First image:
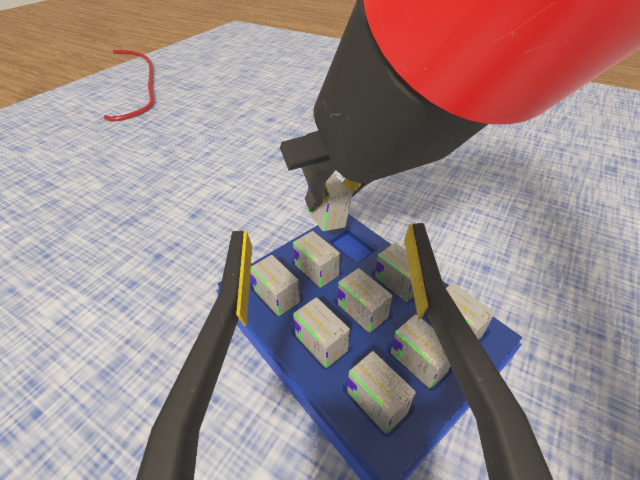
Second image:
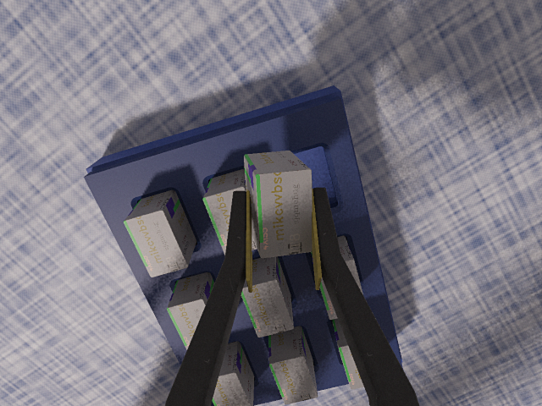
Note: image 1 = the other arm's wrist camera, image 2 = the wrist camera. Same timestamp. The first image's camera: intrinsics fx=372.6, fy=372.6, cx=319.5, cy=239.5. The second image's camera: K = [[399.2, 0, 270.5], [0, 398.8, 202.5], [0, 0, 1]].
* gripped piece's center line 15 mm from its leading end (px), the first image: (328, 197)
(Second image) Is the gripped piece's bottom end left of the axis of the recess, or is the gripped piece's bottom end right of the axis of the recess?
left
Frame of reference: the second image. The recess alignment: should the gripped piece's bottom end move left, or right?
right
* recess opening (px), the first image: (352, 243)
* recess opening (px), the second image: (311, 184)
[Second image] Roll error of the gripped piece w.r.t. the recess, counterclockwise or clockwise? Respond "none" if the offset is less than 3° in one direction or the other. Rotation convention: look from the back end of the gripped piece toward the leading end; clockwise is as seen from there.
clockwise
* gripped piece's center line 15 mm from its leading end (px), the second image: (278, 203)
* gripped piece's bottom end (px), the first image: (324, 217)
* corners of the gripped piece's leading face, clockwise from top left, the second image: (243, 154), (291, 150), (293, 221), (248, 226)
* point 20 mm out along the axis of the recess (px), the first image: (353, 221)
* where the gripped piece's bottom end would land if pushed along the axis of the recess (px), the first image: (325, 244)
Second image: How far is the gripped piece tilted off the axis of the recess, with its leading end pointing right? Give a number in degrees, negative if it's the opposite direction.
-11
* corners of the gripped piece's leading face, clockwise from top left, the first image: (304, 208), (326, 204), (345, 227), (322, 231)
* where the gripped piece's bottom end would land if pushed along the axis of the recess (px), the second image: (268, 168)
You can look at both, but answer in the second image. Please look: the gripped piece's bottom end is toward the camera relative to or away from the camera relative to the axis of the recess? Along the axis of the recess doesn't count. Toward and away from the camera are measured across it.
toward
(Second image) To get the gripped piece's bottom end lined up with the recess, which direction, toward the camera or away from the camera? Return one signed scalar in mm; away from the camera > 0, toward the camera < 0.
10.0
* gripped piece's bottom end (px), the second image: (269, 189)
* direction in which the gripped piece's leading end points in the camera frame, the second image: [-0.19, -0.34, 0.92]
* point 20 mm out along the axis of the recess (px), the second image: (316, 202)
